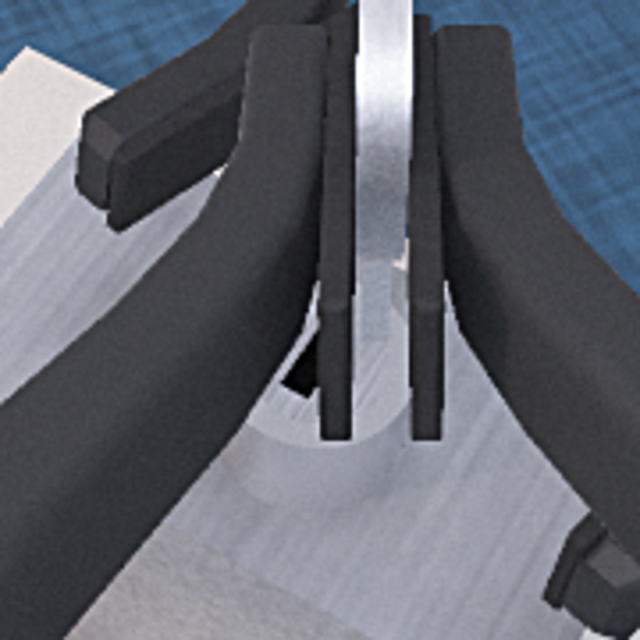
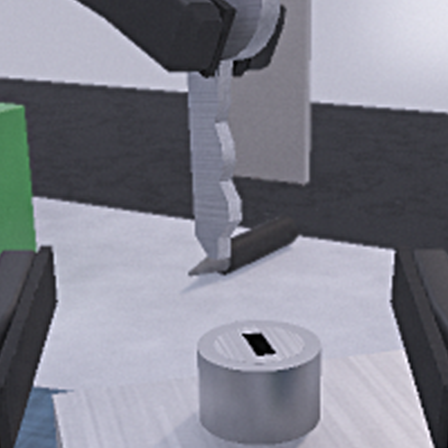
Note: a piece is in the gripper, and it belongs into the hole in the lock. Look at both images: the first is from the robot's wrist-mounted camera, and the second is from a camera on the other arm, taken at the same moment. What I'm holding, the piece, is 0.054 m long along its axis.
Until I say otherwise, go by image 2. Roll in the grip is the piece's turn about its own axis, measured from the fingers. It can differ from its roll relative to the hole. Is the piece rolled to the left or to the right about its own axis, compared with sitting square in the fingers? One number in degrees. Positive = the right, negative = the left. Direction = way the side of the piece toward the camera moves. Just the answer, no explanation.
-1
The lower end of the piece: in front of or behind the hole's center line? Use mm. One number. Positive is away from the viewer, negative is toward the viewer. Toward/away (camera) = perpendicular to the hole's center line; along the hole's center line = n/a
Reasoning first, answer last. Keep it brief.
Image 2: tip at (219, 257), hole at (259, 344)
Image 1: tip at (374, 314), hole at (316, 358)
Let g be the gap along the axis, d the offset away from image 2's camera, and s the offset to the right in image 2
s ≈ -5.7 mm
In image 2 it looks 12.9 mm out along the axis: 0.91 g + 0.41 d + 0.01 s = 12.9
In image 1 it looks 4.4 mm out along the axis: 0.53 g - 0.67 d + 0.52 s = 4.4
Solving: g = 14.1 mm, d = 0.2 mm
Final answer: 0.2
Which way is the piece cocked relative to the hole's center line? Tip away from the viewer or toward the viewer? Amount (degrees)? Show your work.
If it were straight, the piece would be seen about 71° from end-on
It's seen about 79° from end-on
Its upper end leans 79 - 71 = 8° away from the viewer, so its tip points toward the viewer
Final answer: 8° toward
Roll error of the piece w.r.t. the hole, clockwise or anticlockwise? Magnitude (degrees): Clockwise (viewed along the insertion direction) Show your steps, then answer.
Across its tip, its midline runs from (213, 258) to (225, 255)
Matched to the hole, that would run from (211, 257) to (227, 256)
So it's rolled about 28° anticlockwise
Final answer: 28° anticlockwise
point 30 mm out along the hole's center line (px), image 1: (343, 164)
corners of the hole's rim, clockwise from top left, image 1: (324, 318), (353, 333), (308, 400), (279, 384)
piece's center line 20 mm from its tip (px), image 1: (378, 202)
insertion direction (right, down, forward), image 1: [-0.10, 0.62, 0.78]
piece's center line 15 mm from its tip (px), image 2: (214, 155)
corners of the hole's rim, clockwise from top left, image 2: (241, 334), (261, 332), (277, 354), (256, 356)
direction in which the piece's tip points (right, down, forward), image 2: [0.05, 0.97, 0.22]
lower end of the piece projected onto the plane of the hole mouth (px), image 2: (221, 344)
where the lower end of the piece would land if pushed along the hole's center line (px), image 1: (360, 398)
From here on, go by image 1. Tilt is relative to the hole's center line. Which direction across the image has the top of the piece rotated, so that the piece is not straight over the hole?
Left
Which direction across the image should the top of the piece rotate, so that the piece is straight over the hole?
Right
